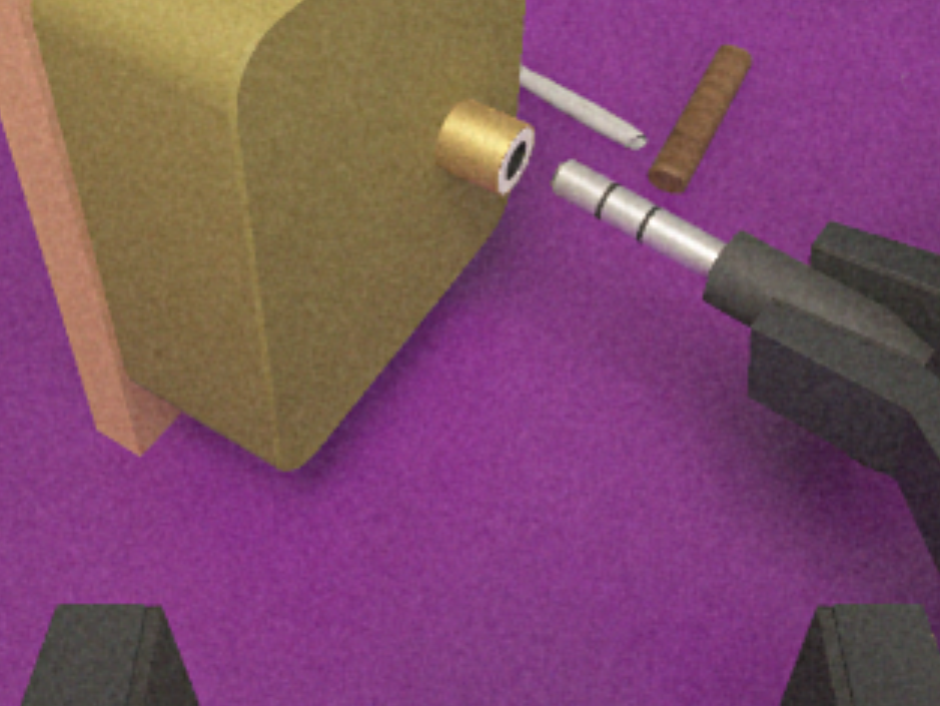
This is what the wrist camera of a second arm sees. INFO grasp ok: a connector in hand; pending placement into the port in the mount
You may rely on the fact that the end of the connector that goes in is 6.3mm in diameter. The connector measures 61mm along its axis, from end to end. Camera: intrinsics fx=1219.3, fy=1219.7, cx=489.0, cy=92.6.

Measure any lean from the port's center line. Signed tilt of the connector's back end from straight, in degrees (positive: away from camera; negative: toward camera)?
-4°
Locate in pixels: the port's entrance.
(515, 160)
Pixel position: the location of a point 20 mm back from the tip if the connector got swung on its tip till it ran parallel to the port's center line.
(673, 224)
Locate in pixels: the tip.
(559, 174)
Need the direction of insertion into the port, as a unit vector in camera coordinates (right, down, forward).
[-0.86, -0.37, 0.36]
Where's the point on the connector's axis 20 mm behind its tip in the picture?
(666, 234)
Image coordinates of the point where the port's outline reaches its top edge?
(524, 141)
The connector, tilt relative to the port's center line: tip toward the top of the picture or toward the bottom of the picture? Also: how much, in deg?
up, 5°
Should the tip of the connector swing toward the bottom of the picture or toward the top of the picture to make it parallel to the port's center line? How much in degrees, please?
down, 5°
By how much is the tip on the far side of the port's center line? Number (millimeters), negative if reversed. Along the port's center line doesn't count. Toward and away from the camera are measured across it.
-3
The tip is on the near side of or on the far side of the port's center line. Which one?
near side
